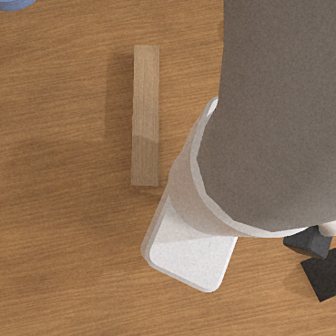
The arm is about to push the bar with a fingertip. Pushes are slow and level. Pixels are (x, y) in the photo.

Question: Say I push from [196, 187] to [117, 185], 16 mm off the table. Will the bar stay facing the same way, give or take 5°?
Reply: No
